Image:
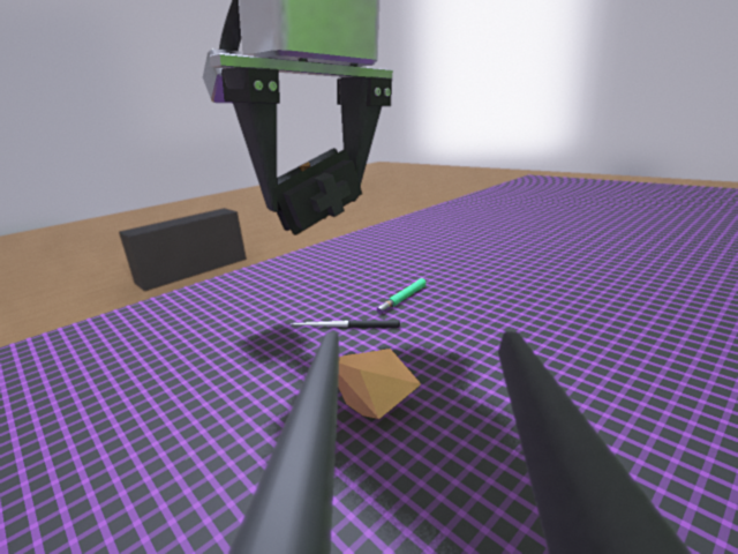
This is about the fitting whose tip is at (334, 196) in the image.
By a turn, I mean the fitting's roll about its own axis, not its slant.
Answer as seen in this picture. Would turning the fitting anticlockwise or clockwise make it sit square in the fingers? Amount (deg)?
Clockwise, 21°
